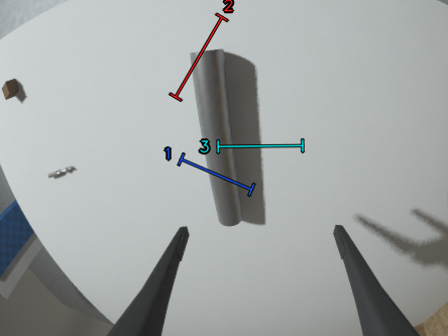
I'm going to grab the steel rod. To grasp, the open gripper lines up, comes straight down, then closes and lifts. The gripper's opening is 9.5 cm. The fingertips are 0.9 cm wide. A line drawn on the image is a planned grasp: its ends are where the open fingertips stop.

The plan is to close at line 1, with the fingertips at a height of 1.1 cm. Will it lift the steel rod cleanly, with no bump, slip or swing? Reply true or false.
false
